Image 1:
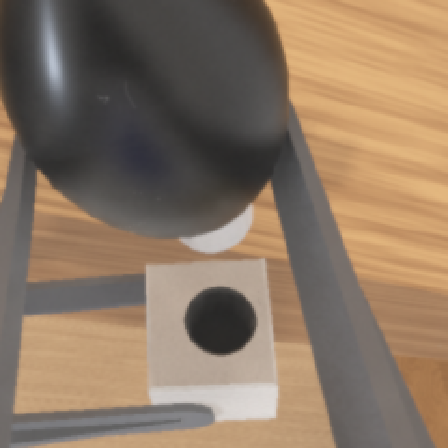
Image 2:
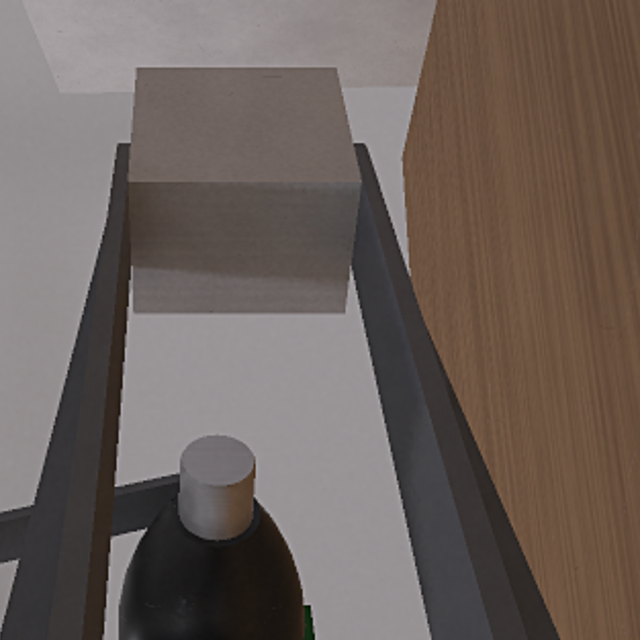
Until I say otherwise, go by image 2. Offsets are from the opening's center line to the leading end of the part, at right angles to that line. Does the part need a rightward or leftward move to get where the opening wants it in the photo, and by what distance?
Rightward, 2.0 mm
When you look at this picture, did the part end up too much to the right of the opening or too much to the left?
left
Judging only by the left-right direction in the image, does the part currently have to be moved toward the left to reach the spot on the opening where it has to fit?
No
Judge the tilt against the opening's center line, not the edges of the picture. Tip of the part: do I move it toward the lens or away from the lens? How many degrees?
Toward the lens, 11°
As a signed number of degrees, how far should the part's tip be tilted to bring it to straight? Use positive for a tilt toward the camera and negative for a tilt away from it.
+11°
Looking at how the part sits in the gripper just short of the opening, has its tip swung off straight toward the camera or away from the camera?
Its tip has swung 11° away from the camera.
